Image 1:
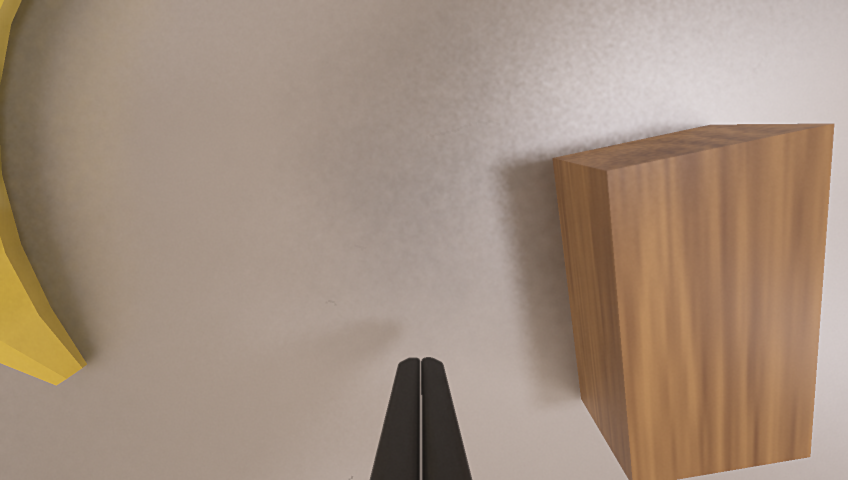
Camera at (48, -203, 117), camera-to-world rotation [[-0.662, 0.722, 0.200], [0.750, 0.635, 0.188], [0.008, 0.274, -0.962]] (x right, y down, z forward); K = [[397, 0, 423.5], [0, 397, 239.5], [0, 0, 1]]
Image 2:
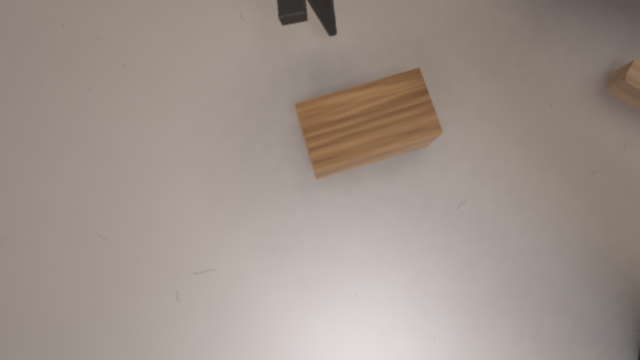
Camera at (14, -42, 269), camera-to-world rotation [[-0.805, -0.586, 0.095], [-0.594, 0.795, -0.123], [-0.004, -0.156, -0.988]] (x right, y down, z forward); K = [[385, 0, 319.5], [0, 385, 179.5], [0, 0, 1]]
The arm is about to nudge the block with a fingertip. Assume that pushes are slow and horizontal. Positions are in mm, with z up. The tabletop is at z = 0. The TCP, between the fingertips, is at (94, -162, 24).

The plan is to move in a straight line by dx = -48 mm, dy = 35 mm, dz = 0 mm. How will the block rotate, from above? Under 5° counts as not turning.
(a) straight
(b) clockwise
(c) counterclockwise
a

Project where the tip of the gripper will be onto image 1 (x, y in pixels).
(643, 319)

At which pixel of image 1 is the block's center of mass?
(673, 298)

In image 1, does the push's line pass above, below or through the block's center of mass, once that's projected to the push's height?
Through it
